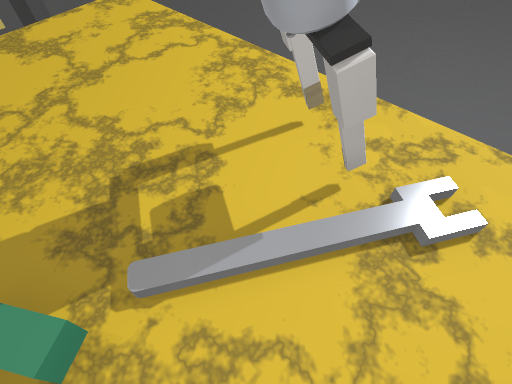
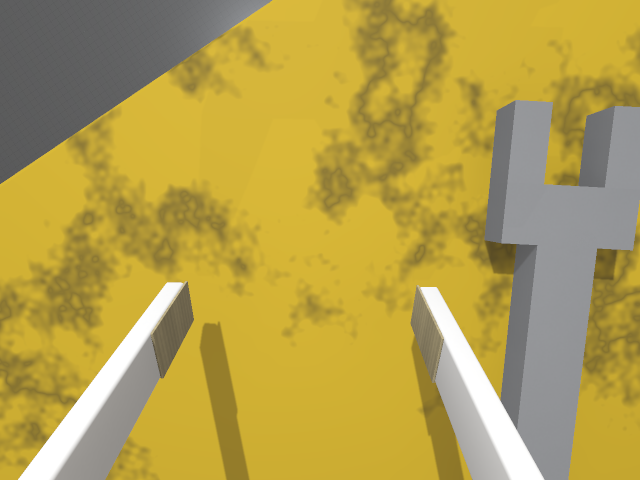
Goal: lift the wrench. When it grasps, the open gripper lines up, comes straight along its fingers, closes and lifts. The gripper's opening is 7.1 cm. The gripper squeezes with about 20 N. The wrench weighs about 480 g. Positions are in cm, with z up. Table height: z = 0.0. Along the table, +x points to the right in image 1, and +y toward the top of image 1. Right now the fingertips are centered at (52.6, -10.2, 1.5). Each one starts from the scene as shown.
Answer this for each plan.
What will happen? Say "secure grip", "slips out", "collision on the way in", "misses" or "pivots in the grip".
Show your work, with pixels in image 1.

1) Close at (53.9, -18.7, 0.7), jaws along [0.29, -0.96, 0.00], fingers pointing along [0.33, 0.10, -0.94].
Open fingertips: (346, 186) and (398, 273)
Their height above the table: 0.7 cm
Way in: clear.
The fingers overlap it by 0.8 cm from their tips.
Width at the pads: 1.9 cm
Once gripped, the pads press on it head-on.
Weight: about 480 g
Center of mass: (326, 235)
The pads can hold that.
Answer: secure grip

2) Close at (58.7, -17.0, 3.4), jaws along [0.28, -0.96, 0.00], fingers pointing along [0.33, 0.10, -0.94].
Open fingertips: (417, 145) and (488, 227)
Their height above the table: 3.4 cm
Way in: clear.
Between the pads: nothing. They close 2.1 cm short of it.
Answer: misses

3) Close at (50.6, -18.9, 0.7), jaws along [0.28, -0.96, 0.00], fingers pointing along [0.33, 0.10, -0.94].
Open fingertips: (303, 187) and (345, 274)
Their height above the table: 0.7 cm
Way in: clear.
The fingers overlap it by 0.7 cm from their tips.
Width at the pads: 1.9 cm
Once gripped, the pads press on it head-on.
Weight: about 480 g
Center of mass: (326, 235)
The pads can hold that.
Answer: secure grip

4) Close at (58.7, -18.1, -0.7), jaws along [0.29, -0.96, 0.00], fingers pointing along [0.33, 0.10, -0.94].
Open fingertips: (399, 191) and (458, 272)
Their height above the table: -0.7 cm
Way in: a finger hits the table at (451, 273).
Answer: collision on the way in

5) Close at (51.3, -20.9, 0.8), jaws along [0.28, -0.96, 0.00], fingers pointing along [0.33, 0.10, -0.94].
Open fingertips: (315, 209) and (364, 308)
Their height above the table: 0.8 cm
Way in: clear.
The fingers overlap it by 0.6 cm from their tips.
Width at the pads: 1.9 cm
Once gripped, the pads press on it head-on.
Weight: about 480 g
Center of mass: (326, 235)
The pads can hold that.
Answer: secure grip

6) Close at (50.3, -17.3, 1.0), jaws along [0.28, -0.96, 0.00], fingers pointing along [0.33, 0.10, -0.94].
Open fingertips: (297, 169) and (337, 249)
Their height above the table: 1.0 cm
Way in: clear.
The fingers overlap it by 0.4 cm from their tips.
Width at the pads: 1.9 cm
Once gripped, the pads press on it head-on.
Weight: about 480 g
Center of mass: (326, 235)
The pads can hold that.
Answer: secure grip
